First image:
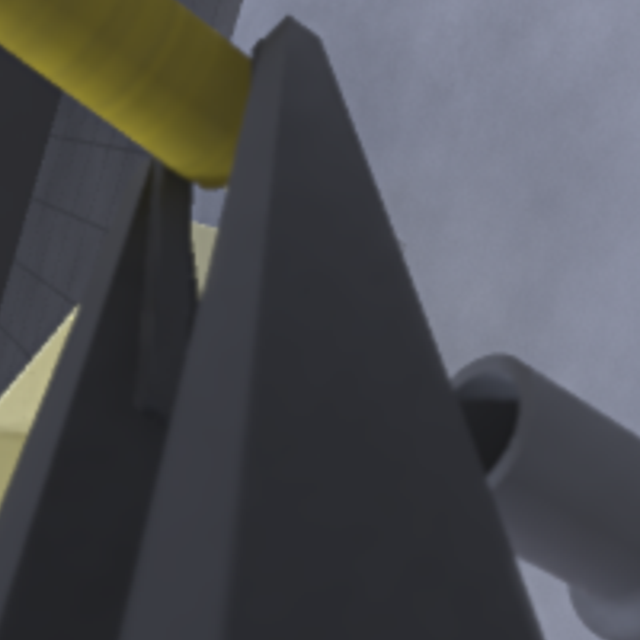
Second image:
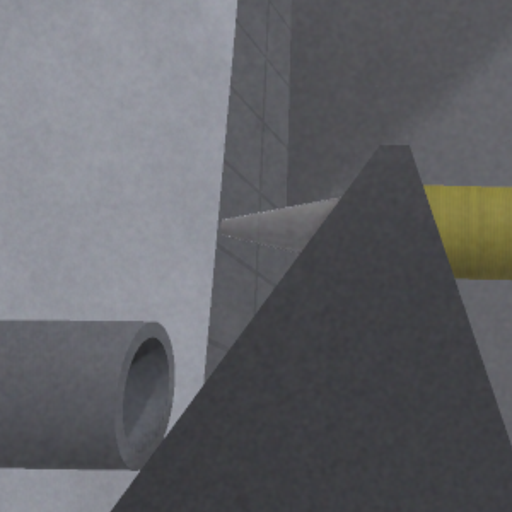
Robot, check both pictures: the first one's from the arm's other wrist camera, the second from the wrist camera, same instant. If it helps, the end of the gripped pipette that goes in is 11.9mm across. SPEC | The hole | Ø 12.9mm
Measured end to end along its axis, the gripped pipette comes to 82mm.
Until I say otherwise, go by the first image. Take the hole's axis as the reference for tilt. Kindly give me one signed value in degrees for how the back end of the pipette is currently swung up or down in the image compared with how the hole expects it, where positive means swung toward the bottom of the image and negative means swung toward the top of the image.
-2.7°
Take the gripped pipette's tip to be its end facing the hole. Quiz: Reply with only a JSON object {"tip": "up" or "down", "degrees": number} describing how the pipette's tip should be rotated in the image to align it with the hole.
{"tip": "up", "degrees": 2.7}
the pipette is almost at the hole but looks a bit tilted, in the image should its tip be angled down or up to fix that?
its tip should be angled up.
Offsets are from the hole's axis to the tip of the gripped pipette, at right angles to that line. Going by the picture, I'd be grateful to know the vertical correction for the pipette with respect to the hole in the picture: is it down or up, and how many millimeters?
Down, 11.7 mm
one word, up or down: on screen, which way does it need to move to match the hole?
down
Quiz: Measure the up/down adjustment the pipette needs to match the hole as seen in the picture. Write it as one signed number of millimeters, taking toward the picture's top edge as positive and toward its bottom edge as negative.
-11.7 mm
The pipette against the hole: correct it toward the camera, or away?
toward the camera
